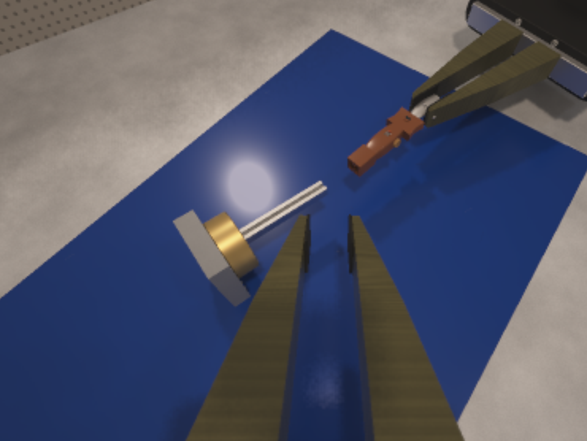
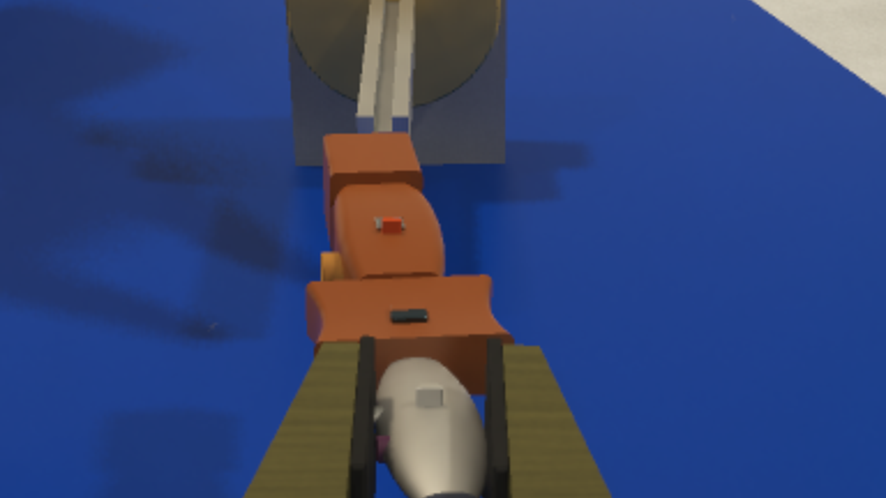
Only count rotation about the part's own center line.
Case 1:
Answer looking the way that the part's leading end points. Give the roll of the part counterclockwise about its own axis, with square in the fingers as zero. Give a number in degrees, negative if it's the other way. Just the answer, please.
0
